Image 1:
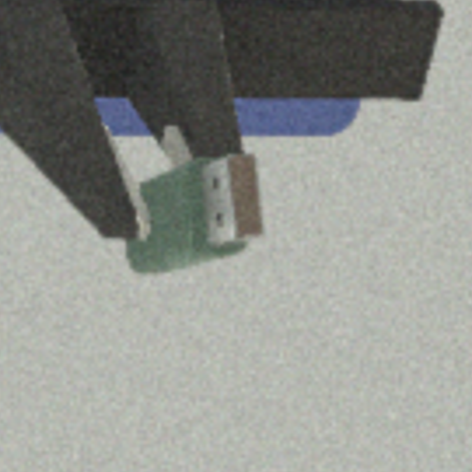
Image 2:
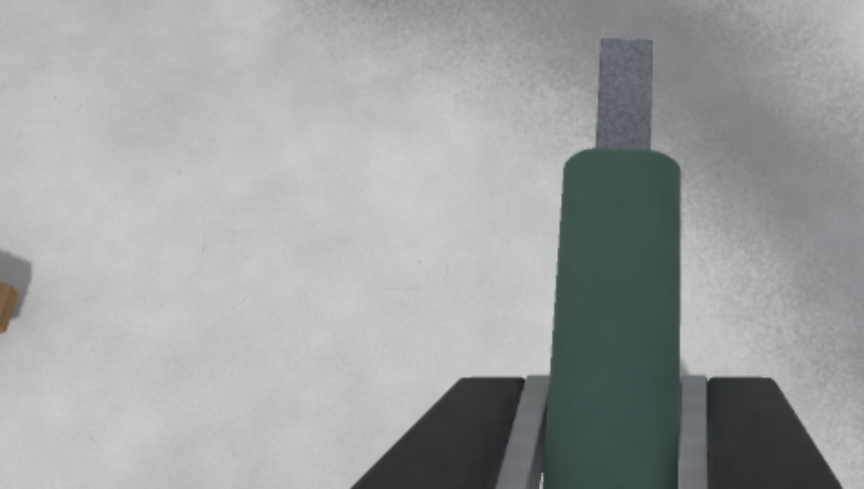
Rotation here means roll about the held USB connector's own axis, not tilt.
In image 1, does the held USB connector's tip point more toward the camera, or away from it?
toward

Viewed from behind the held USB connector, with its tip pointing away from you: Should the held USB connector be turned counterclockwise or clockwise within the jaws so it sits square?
counterclockwise

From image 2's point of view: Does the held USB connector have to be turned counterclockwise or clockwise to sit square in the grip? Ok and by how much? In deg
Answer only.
4° counterclockwise
